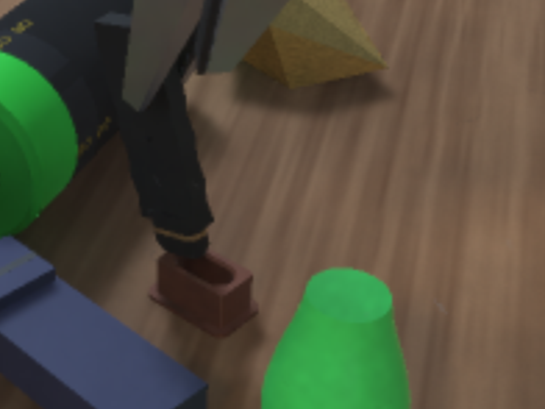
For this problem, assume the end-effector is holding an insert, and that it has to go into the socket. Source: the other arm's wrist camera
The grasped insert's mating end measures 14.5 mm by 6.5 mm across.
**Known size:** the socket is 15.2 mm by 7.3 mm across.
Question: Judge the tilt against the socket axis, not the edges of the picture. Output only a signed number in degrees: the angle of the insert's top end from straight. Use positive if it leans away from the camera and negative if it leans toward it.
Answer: 3

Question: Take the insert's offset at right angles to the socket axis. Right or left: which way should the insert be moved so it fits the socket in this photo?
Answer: right

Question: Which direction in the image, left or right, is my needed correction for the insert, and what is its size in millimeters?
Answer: Right, 5.0 mm

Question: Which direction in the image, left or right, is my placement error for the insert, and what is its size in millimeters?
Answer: Left, 5.0 mm

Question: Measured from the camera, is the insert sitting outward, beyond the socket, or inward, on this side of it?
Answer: Outward

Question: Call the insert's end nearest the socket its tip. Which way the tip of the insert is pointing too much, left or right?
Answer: It points too much to the right.
